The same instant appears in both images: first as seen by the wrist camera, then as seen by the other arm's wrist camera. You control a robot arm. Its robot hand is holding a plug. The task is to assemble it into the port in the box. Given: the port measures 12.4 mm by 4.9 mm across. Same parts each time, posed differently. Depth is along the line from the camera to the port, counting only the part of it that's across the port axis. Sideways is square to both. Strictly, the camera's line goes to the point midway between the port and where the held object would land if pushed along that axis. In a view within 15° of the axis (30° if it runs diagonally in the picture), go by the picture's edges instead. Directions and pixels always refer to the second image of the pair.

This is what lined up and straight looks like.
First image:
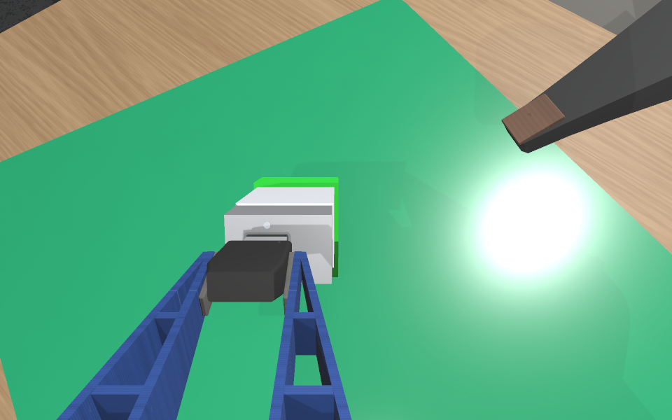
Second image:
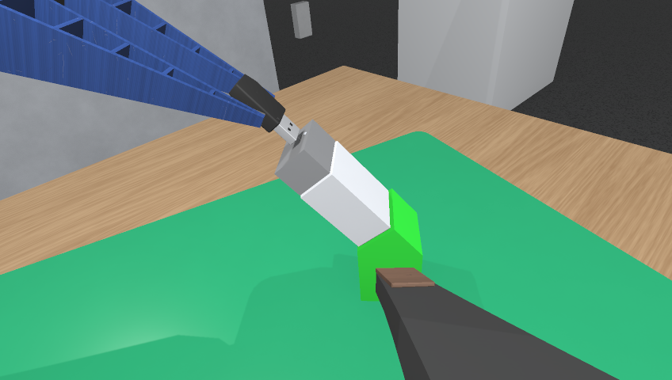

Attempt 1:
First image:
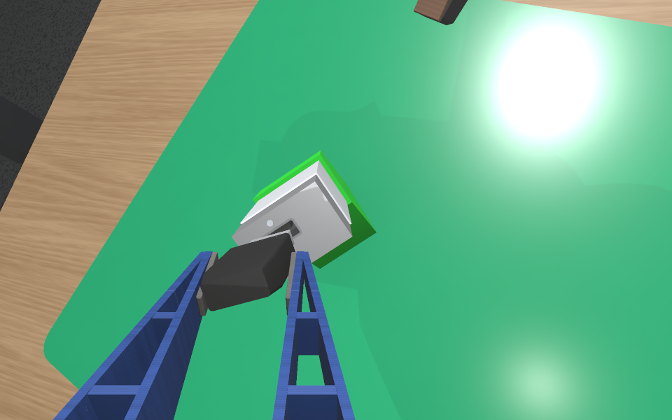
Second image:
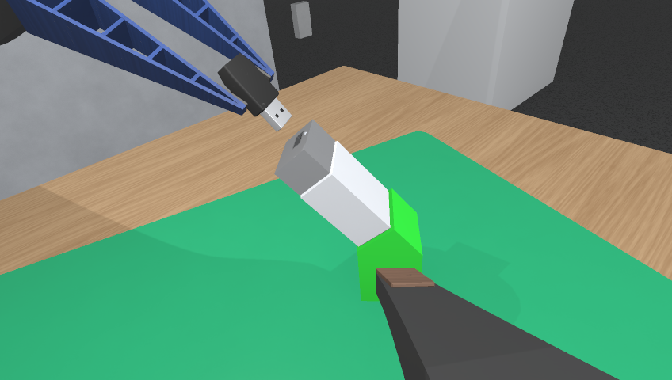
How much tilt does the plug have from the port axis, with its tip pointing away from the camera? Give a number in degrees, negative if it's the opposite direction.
-3

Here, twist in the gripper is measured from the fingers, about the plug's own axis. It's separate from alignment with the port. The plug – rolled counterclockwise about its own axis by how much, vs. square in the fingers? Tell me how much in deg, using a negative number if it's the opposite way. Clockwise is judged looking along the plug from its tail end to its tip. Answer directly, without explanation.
+17

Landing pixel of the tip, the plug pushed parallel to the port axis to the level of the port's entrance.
[300, 138]

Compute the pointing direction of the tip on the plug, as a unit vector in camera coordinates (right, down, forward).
[0.64, 0.69, 0.34]

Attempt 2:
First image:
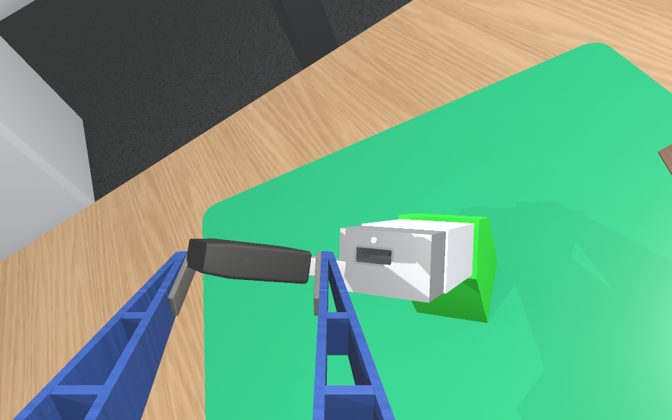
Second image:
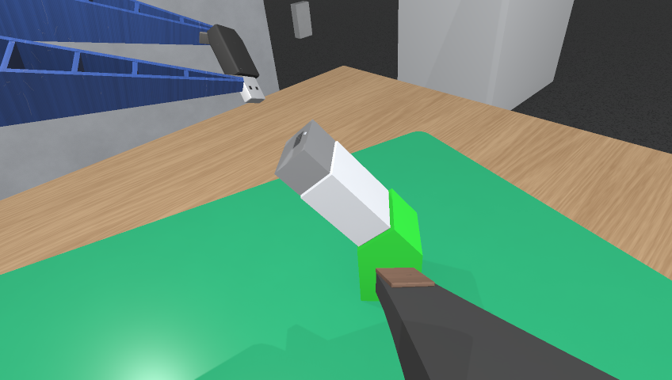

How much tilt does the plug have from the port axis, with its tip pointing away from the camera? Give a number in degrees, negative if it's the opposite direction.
-24

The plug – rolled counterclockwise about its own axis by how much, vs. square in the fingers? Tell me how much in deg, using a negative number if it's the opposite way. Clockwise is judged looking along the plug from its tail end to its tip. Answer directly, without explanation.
-14

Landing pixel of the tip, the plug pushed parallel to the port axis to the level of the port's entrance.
[298, 139]

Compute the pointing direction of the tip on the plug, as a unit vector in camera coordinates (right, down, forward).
[0.44, 0.90, -0.01]
